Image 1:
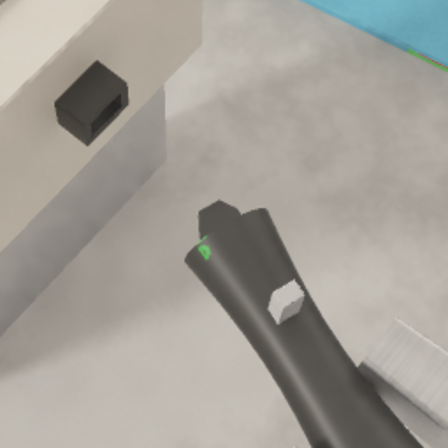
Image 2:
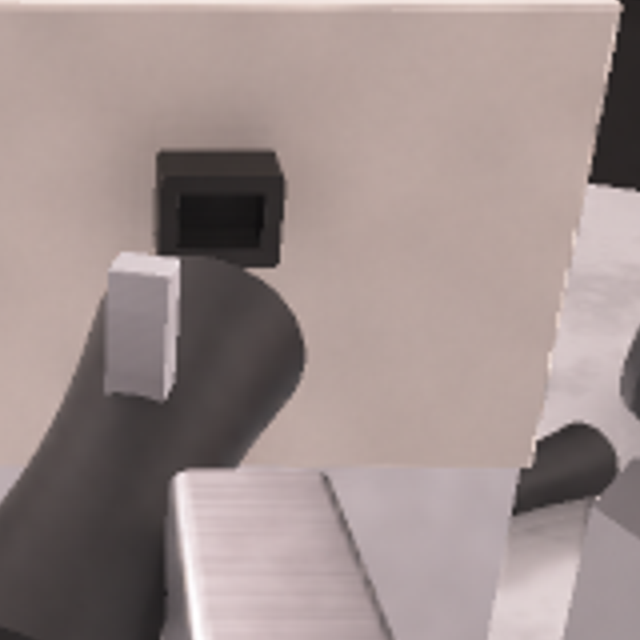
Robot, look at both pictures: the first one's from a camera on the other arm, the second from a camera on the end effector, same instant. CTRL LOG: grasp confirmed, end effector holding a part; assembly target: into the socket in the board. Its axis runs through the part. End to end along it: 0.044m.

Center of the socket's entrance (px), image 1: (107, 114)
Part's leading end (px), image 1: (208, 208)
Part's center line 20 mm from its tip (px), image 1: (284, 326)
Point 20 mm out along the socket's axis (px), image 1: (210, 194)
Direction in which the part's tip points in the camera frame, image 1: [-0.53, -0.78, 0.34]
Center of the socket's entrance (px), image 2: (221, 223)
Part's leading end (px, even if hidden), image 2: (215, 313)
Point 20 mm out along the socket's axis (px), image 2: (248, 333)
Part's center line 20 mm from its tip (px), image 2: (131, 464)
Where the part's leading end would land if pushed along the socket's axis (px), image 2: (189, 195)
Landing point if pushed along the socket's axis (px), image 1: (94, 119)
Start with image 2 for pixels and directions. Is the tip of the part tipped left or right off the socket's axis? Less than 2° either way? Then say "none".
Right
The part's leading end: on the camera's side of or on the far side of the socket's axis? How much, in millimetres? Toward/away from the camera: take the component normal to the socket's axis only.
2.8 mm to the camera's side
